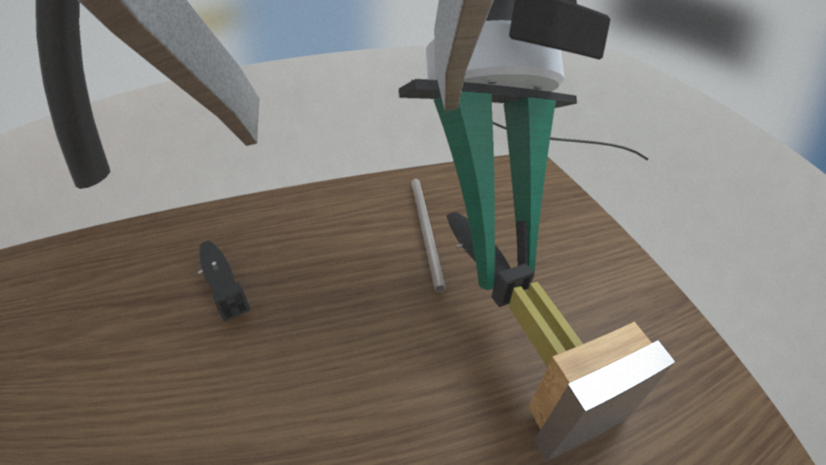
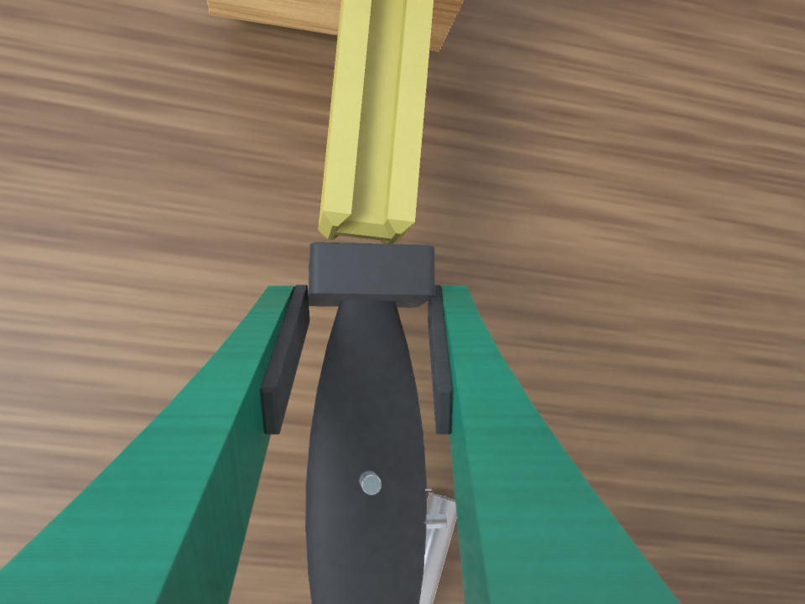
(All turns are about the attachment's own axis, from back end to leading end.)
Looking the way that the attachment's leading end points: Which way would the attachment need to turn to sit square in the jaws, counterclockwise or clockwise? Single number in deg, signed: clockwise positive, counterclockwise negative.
-7.9
